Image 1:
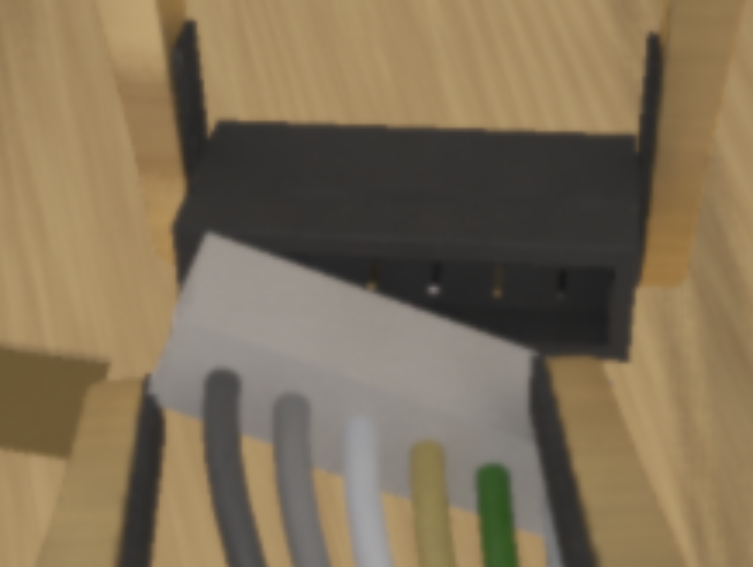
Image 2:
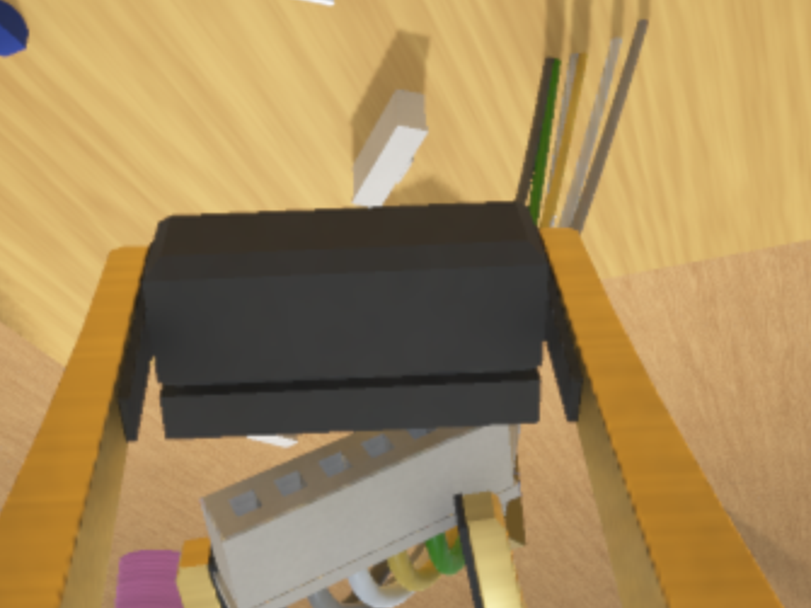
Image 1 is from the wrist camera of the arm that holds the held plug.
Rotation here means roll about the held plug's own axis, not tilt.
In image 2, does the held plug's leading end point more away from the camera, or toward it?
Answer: toward
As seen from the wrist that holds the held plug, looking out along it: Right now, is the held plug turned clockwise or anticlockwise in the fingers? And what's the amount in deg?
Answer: 25° clockwise
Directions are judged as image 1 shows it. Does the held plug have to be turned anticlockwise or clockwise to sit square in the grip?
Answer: anticlockwise
